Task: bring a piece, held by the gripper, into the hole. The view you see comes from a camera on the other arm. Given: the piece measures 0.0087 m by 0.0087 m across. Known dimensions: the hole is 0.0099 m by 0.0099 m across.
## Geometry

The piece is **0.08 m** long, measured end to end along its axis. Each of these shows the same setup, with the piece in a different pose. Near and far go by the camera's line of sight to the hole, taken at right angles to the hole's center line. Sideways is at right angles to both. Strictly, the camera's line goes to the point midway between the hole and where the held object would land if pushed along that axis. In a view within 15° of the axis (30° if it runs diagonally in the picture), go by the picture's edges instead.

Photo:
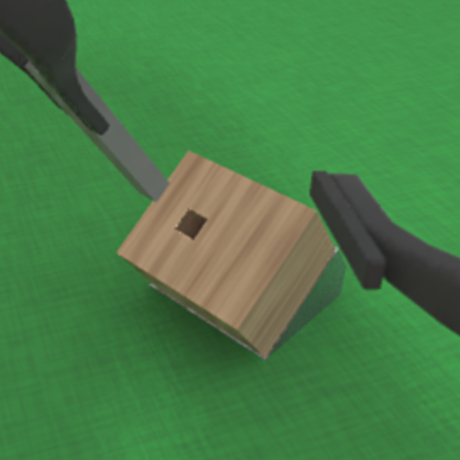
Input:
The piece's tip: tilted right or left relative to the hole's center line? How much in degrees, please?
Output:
left, 0.2°
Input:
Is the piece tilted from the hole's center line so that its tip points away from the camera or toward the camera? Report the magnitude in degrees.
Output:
away, 0.5°
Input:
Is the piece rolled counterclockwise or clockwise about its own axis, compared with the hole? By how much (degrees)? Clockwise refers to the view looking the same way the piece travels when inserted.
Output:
counterclockwise, 0.7°
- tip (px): (154, 188)
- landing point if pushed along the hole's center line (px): (181, 219)

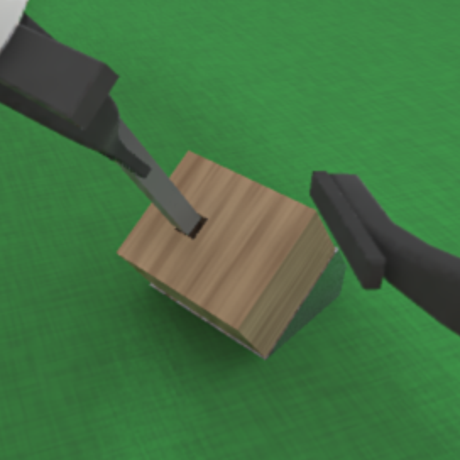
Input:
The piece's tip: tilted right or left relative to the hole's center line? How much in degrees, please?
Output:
0.0°
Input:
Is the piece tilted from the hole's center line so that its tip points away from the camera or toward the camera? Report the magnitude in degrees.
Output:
away, 0.1°
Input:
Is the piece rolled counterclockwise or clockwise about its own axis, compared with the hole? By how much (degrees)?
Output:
clockwise, 3.3°
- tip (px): (186, 221)
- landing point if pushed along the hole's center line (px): (186, 221)

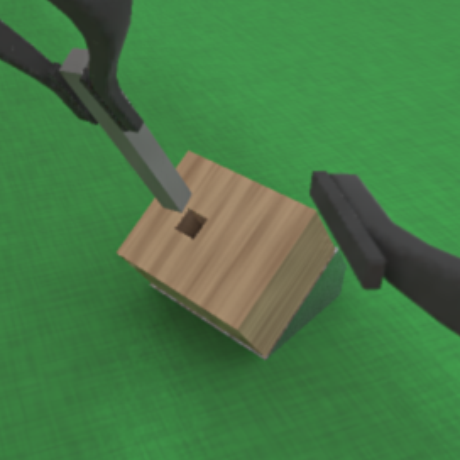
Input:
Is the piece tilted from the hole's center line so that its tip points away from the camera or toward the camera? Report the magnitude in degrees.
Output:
toward, 3.8°
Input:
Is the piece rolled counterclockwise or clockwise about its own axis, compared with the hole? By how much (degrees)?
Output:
counterclockwise, 11.1°
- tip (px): (177, 200)
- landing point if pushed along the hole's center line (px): (193, 220)

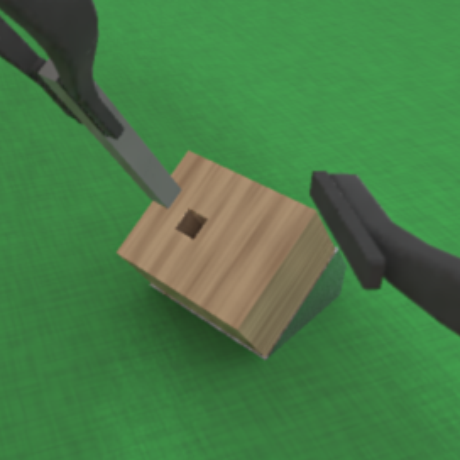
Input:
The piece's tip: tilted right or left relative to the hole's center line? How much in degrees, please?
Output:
0.0°
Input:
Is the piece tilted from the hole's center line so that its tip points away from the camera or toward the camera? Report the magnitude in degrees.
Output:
0.0°
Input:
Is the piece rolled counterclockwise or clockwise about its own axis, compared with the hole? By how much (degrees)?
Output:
0.0°
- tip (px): (166, 194)
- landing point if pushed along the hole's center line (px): (191, 223)

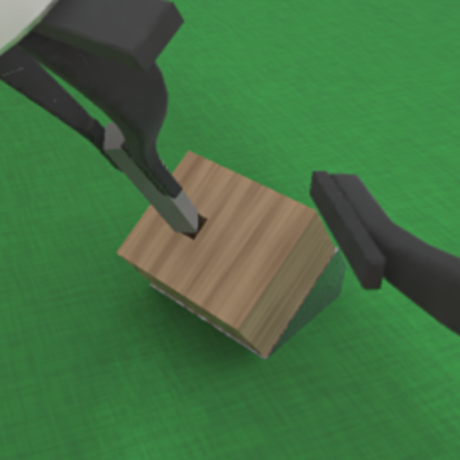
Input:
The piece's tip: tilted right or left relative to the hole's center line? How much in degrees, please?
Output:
left, 1.0°
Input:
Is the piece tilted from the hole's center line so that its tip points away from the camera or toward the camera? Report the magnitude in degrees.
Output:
away, 9.3°
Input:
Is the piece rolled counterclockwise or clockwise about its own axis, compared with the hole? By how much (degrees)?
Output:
counterclockwise, 31.6°
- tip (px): (186, 222)
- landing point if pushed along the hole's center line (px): (187, 223)

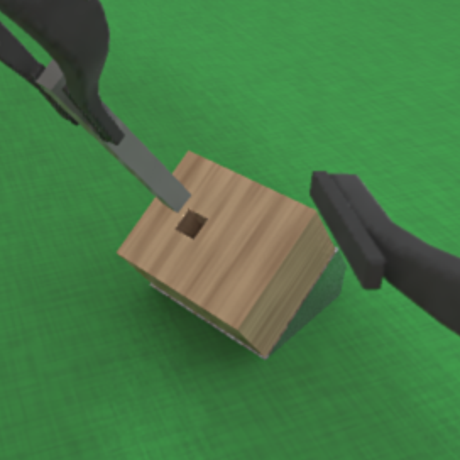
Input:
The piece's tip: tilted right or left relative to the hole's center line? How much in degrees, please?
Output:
right, 3.3°
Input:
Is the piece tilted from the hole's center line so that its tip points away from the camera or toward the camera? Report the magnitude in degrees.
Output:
toward, 4.7°
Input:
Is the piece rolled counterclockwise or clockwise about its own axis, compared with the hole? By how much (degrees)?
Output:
clockwise, 4.6°
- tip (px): (177, 199)
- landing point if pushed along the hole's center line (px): (195, 220)

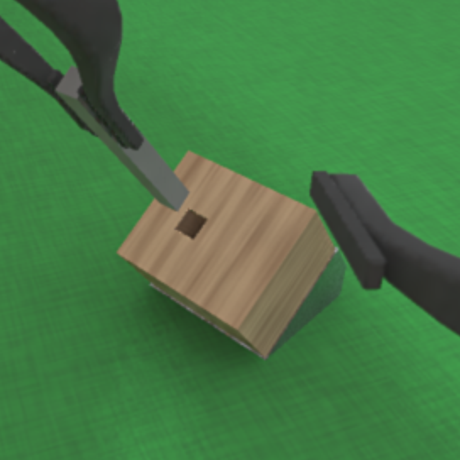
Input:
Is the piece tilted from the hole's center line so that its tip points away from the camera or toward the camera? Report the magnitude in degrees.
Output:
away, 2.8°
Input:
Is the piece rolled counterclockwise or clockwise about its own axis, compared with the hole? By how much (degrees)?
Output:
counterclockwise, 3.3°
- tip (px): (174, 197)
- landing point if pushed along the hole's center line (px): (193, 220)

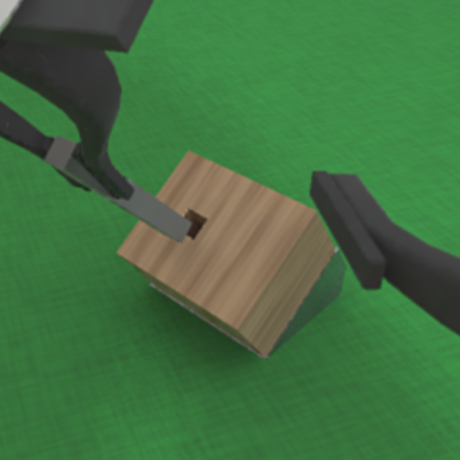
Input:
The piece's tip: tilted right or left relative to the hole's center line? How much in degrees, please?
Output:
right, 7.7°
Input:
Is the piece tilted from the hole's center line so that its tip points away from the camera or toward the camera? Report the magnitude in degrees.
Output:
away, 2.8°
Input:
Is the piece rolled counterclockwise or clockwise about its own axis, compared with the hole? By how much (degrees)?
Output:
counterclockwise, 5.0°
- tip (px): (178, 229)
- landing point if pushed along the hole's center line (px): (182, 234)
